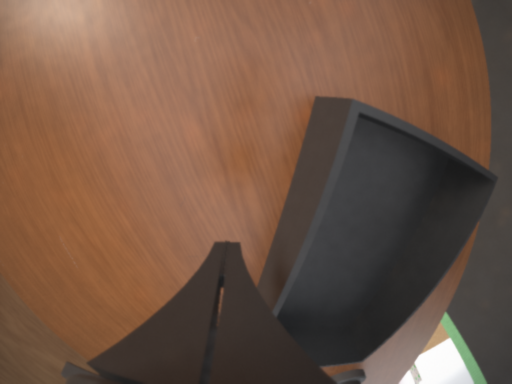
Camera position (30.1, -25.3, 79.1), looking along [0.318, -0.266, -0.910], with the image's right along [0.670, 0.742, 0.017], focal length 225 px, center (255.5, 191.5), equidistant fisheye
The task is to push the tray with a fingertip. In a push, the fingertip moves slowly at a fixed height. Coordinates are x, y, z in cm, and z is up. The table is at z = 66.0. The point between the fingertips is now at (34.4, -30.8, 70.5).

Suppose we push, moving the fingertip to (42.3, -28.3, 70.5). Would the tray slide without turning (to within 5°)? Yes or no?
Yes

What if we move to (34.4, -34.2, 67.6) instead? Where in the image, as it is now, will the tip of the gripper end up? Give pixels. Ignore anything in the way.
(196, 246)

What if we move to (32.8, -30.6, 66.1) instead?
(219, 187)

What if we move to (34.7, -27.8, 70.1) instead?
(279, 212)

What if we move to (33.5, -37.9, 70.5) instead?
(144, 292)

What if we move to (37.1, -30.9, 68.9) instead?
(261, 258)

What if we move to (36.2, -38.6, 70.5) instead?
(171, 316)

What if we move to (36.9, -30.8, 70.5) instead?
(262, 274)
